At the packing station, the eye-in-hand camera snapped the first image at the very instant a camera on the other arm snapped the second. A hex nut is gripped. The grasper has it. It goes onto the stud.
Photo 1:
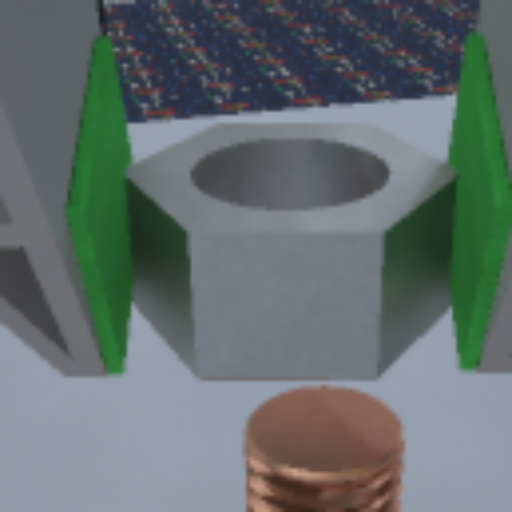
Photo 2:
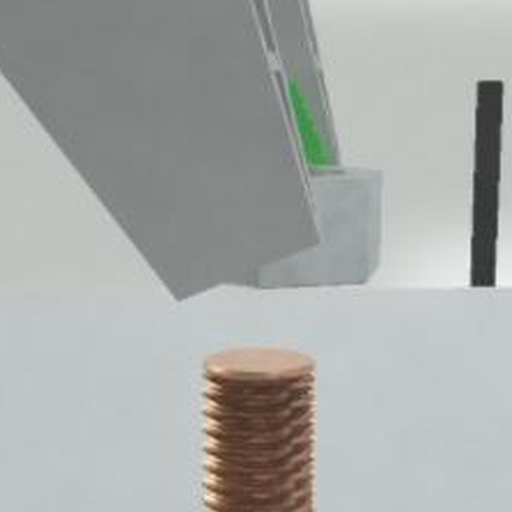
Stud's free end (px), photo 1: x=324, y=426
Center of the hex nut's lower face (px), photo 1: x=291, y=309
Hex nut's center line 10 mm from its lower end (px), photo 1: x=290, y=174
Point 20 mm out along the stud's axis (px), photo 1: x=327, y=164
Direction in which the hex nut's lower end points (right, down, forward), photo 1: [0.00, 0.86, 0.50]
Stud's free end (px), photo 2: x=258, y=359
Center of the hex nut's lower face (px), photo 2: x=280, y=272
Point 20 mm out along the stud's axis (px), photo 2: x=258, y=161
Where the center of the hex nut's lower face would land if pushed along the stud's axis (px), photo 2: x=280, y=355
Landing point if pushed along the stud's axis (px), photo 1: x=292, y=412
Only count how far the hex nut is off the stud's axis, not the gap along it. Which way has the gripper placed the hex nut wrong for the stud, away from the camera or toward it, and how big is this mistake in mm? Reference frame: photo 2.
Away from the camera, 2 mm.
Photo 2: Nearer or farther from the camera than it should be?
farther
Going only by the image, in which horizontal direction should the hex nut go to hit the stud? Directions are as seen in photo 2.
Leftward
